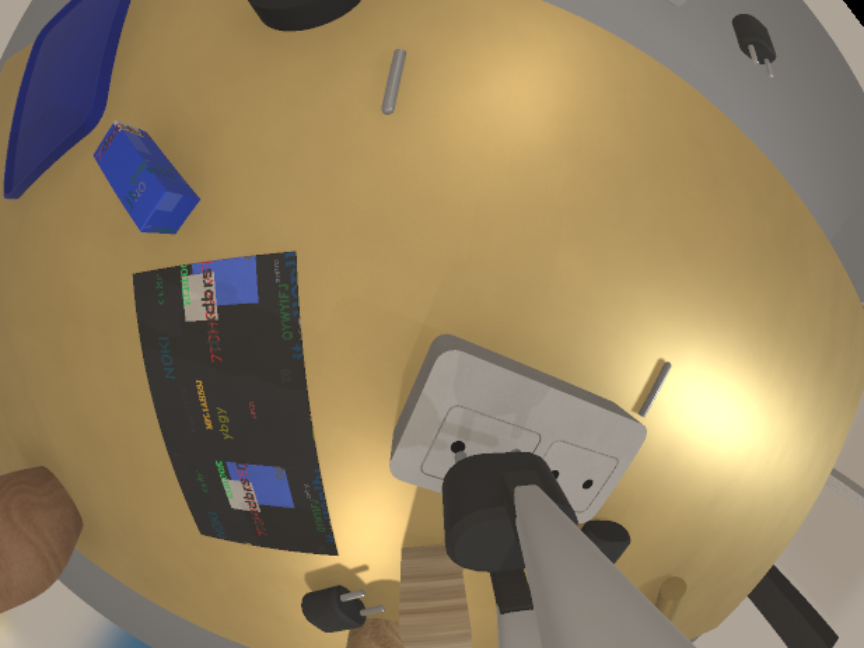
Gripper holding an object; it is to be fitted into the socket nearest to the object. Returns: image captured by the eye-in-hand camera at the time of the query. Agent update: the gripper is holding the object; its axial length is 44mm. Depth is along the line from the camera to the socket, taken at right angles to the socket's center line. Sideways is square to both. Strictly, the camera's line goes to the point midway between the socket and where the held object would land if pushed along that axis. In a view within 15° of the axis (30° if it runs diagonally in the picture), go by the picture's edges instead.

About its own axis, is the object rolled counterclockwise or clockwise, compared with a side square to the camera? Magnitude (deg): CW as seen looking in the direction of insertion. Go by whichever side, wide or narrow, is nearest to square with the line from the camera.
clockwise, 18 degrees

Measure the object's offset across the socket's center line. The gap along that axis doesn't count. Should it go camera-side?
No.

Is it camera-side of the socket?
Yes.

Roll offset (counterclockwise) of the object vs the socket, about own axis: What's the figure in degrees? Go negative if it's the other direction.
+23

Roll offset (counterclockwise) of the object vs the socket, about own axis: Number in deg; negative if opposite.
+23

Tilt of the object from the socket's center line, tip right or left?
right

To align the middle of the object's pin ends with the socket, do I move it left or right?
left

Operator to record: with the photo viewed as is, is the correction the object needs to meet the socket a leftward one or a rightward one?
Leftward

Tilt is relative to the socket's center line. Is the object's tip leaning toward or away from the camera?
It's leaning away from the camera.

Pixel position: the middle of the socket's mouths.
(481, 454)

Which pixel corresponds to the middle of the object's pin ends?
(488, 454)

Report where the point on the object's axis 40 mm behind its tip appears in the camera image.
(512, 535)

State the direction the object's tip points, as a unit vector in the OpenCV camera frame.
[0.02, -0.20, 0.98]

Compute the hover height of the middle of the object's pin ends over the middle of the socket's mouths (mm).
4 mm

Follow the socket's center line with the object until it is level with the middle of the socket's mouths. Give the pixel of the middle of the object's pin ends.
(486, 449)

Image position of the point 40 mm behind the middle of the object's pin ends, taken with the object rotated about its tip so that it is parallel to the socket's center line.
(518, 537)
